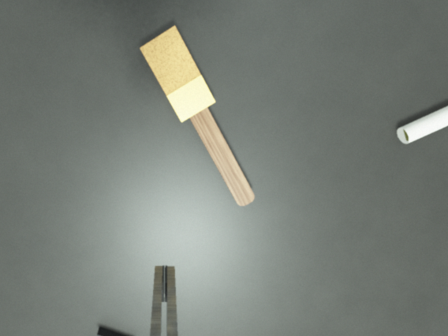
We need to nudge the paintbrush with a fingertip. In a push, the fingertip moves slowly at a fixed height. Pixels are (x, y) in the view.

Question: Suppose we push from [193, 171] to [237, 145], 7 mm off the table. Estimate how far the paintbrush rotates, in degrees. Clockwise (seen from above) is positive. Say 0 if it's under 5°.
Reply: -21
